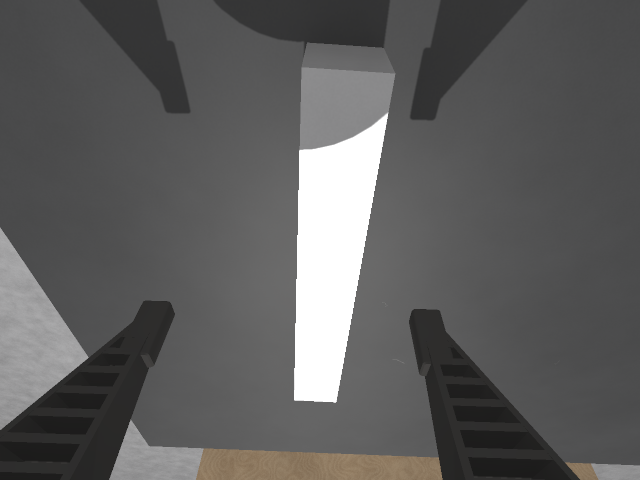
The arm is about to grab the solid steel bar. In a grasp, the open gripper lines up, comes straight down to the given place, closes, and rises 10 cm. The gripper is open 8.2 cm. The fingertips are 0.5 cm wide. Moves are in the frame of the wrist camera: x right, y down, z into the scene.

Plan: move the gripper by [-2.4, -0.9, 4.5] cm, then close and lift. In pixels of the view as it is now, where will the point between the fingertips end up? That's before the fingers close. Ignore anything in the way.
[247, 272]

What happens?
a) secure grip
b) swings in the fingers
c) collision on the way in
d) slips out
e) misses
c
